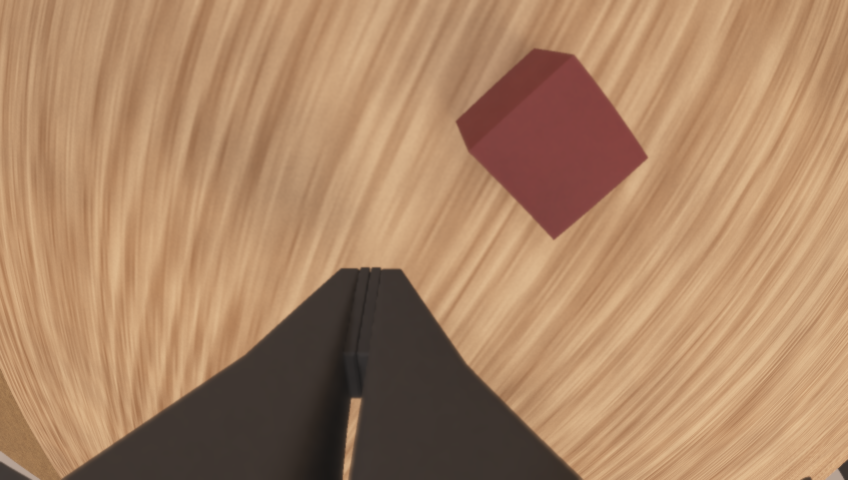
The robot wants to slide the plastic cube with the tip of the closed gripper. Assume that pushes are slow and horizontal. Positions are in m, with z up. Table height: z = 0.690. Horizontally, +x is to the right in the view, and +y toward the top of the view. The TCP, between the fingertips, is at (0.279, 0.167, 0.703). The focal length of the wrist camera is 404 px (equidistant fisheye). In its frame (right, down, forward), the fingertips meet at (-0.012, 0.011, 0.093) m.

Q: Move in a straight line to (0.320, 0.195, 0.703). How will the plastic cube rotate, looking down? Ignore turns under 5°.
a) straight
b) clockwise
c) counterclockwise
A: c

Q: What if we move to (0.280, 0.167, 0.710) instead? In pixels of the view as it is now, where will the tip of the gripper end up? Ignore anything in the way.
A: (375, 308)

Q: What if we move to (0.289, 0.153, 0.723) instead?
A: (416, 394)
